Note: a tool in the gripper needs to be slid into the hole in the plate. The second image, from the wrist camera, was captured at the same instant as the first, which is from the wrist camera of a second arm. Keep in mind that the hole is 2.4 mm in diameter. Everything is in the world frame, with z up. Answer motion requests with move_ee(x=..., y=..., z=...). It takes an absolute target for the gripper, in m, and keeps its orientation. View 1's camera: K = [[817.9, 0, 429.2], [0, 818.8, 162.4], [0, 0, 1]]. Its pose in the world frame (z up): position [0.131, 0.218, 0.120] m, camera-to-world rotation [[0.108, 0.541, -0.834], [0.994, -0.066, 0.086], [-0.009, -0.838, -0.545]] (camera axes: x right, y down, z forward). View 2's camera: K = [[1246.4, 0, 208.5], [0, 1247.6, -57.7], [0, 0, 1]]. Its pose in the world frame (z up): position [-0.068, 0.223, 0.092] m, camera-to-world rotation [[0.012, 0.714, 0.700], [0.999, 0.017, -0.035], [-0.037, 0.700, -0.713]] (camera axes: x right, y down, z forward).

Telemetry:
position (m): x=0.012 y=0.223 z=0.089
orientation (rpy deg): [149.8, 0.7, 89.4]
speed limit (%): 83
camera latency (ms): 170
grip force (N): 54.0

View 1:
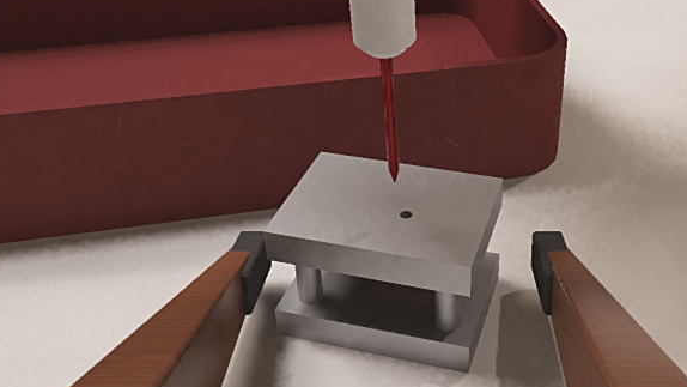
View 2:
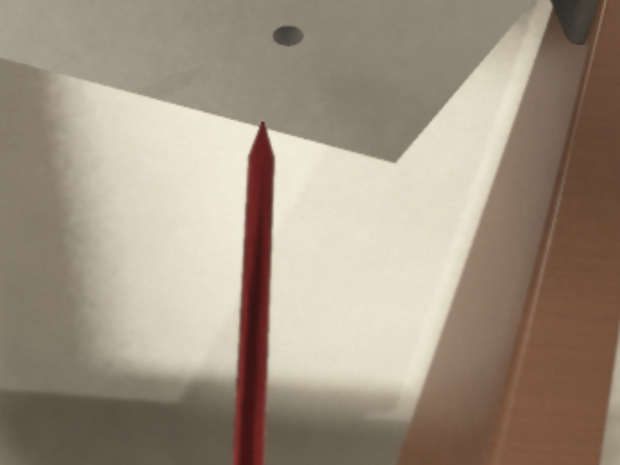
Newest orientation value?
[149.8, 0.7, 89.4]

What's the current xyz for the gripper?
x=0.012 y=0.223 z=0.089

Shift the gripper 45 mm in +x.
move_ee(x=0.057, y=0.223, z=0.089)
